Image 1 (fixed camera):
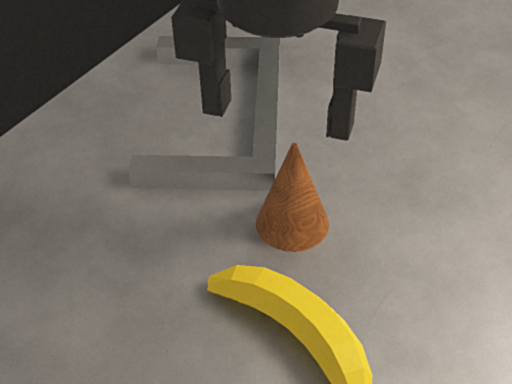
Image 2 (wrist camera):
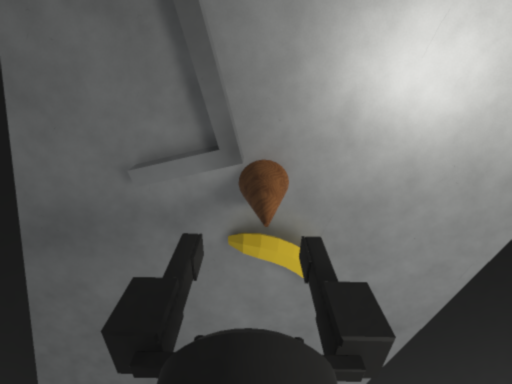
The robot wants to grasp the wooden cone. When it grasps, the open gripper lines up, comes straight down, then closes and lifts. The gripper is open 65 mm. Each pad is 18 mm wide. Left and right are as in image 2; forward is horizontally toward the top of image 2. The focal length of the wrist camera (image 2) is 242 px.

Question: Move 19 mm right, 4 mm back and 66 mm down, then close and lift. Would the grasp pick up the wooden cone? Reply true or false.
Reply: true
